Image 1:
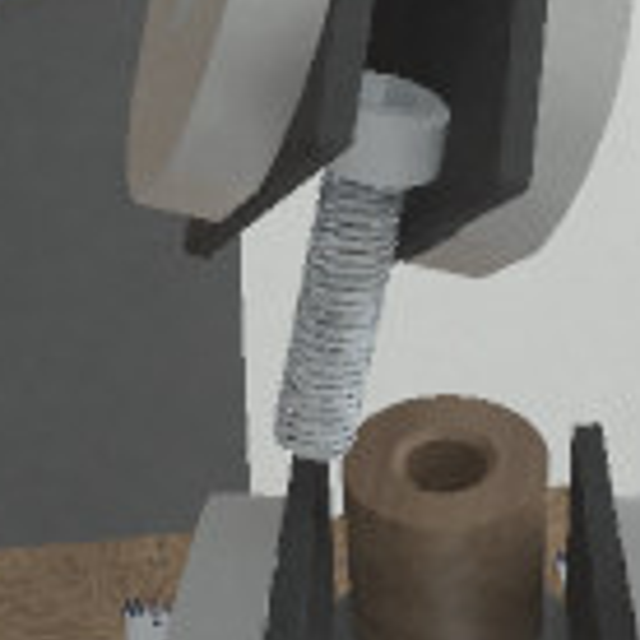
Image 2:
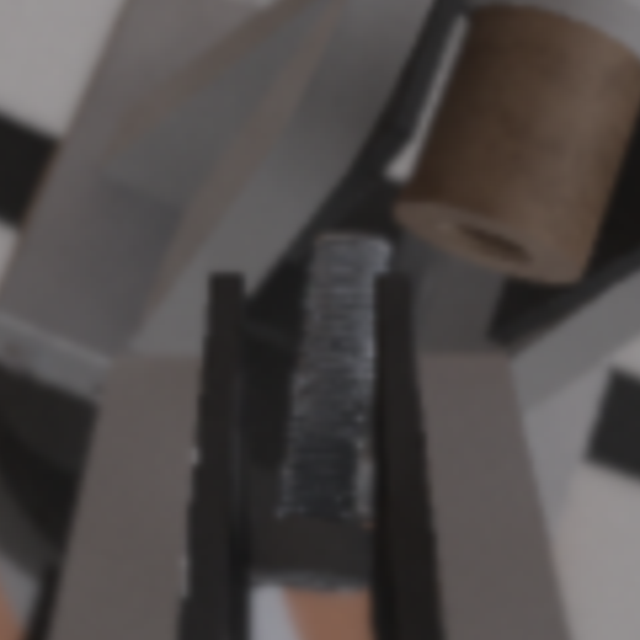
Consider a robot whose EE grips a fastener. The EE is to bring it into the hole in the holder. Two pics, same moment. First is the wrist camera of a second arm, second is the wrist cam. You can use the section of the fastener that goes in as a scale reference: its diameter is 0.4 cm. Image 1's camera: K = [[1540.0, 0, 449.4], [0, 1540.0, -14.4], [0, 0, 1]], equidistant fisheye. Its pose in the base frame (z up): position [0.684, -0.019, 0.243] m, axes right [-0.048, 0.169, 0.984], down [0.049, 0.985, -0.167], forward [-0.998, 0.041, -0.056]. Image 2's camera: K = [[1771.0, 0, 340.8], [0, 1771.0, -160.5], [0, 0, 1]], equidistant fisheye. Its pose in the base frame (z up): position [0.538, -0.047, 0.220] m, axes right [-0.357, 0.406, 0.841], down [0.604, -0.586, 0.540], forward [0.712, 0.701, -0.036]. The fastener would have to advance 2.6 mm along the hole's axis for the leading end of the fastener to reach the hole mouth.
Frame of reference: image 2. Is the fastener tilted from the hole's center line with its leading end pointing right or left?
left
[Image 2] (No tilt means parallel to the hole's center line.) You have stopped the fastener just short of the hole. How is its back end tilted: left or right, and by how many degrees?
Right, 14°
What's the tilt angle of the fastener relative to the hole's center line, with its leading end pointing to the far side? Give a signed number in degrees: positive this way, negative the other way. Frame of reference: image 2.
6
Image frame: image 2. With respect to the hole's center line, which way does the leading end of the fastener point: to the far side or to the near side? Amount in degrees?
far side, 6°
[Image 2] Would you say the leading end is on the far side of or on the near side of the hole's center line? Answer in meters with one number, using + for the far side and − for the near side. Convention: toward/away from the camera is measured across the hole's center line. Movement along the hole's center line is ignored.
0.000
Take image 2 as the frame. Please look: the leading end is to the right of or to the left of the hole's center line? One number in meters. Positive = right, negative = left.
-0.007
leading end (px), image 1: (312, 439)
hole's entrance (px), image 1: (445, 458)
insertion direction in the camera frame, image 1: [0.01, 0.92, 0.39]
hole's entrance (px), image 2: (486, 243)
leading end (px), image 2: (352, 245)
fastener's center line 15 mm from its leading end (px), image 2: (314, 527)
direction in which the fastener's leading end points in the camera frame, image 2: [0.13, -0.85, 0.51]
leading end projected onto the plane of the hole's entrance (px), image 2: (369, 201)
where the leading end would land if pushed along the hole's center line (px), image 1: (315, 478)
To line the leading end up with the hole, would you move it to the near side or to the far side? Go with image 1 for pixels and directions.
far side
